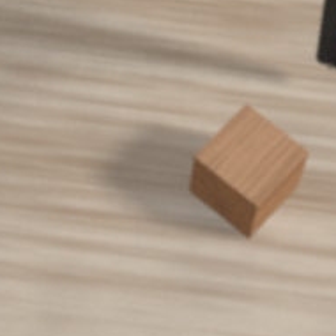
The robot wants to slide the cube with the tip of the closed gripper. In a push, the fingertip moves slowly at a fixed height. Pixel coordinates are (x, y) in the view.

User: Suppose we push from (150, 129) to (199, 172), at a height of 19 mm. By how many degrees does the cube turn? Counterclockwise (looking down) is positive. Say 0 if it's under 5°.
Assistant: 20
